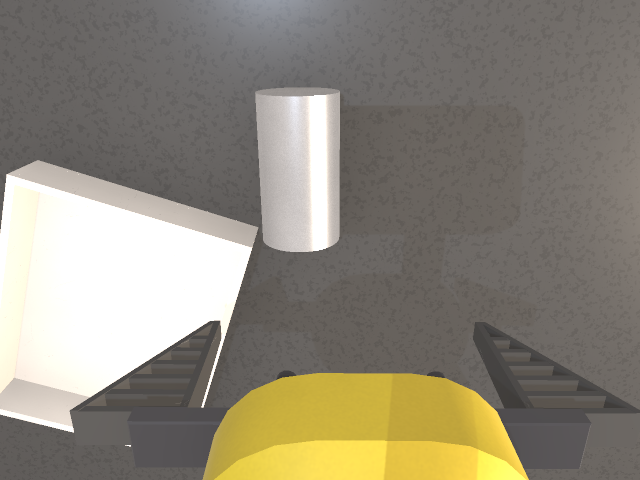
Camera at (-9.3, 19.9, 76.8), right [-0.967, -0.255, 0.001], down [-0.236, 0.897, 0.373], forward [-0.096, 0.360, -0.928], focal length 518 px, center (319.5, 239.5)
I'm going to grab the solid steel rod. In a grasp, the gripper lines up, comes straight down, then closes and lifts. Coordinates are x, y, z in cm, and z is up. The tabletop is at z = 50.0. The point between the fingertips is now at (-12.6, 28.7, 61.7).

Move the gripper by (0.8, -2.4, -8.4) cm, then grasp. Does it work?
No.

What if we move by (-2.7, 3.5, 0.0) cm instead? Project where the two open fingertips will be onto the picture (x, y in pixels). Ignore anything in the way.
(277, 425) and (510, 426)

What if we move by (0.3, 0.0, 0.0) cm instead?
(212, 327) and (465, 328)

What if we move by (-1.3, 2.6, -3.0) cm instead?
(253, 350) and (460, 351)

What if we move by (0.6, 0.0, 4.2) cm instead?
(169, 411) and (497, 412)

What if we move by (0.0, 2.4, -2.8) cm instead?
(221, 342) and (433, 343)

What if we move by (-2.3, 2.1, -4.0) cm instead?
(281, 332) and (481, 333)

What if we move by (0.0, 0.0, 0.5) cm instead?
(218, 337) and (478, 339)
